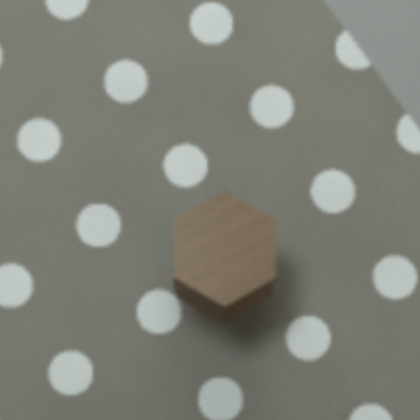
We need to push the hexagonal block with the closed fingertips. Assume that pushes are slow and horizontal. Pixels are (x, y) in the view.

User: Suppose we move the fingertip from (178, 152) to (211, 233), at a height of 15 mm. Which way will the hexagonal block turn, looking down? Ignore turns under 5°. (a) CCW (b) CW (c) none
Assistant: c

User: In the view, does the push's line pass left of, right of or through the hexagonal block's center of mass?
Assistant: Through it

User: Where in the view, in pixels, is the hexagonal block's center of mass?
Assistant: (223, 258)

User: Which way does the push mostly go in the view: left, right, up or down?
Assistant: down
